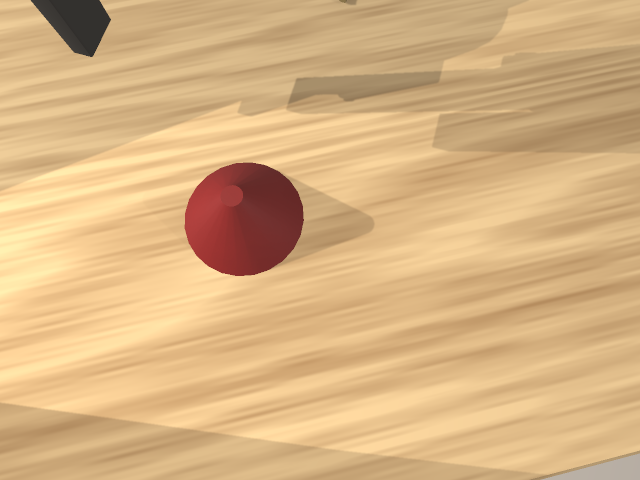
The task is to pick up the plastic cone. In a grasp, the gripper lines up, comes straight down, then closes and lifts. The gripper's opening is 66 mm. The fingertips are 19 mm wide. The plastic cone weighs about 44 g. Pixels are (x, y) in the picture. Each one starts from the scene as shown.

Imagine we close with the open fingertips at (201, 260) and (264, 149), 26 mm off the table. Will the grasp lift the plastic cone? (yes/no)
no

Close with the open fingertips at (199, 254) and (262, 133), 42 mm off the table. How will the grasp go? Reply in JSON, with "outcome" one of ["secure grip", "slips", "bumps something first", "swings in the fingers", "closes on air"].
{"outcome": "closes on air"}
